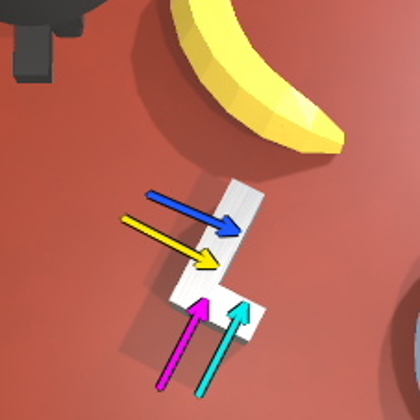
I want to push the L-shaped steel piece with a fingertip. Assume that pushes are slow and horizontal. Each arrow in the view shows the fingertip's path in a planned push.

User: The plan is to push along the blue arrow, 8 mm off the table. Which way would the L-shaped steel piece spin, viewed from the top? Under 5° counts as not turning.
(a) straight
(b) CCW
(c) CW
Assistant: c
